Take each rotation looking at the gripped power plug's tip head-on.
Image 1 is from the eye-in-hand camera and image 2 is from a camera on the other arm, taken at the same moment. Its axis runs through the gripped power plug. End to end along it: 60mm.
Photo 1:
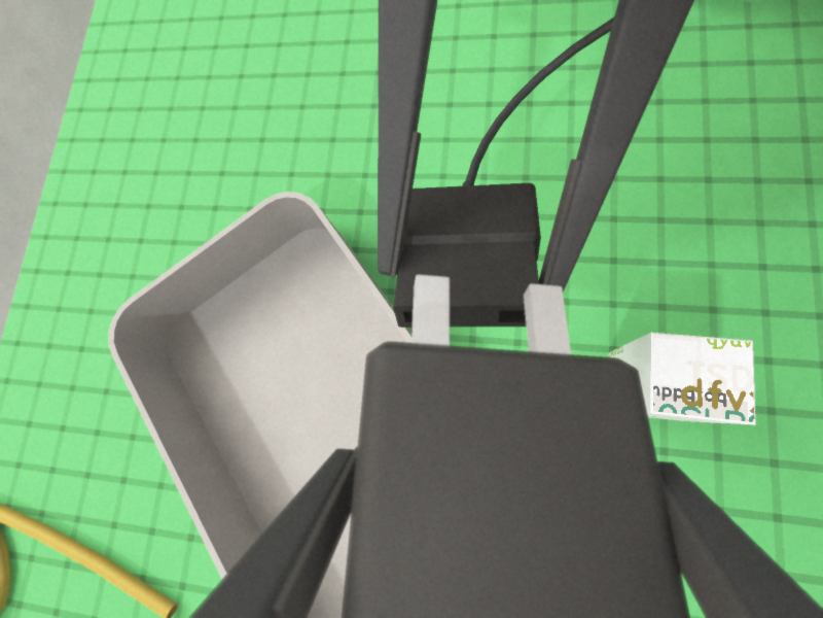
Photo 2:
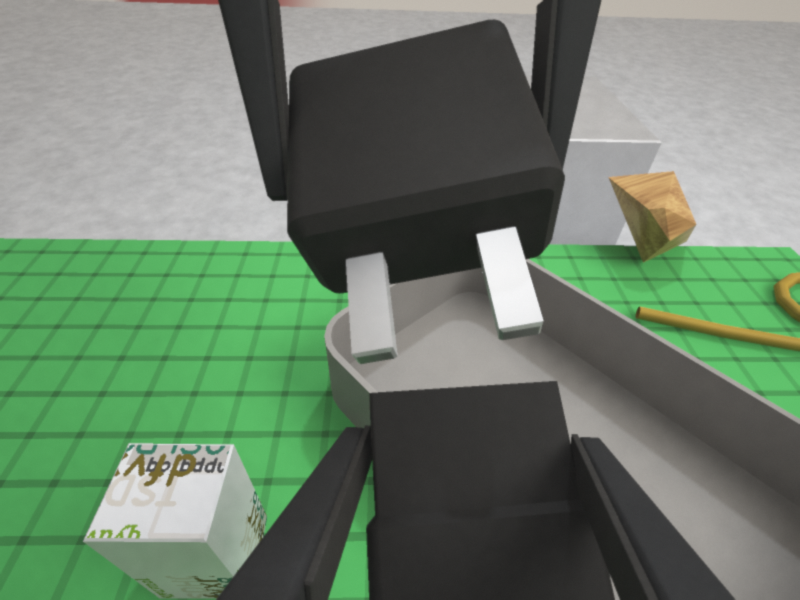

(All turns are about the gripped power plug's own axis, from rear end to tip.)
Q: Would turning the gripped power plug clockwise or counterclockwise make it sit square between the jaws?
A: Clockwise
